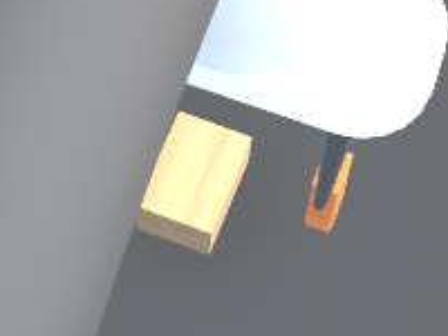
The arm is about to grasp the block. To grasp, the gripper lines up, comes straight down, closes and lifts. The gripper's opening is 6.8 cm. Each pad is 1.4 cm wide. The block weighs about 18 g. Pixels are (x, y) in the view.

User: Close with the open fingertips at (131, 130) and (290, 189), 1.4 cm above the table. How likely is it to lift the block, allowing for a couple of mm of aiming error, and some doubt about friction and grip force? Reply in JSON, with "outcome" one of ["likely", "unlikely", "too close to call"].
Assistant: {"outcome": "likely"}
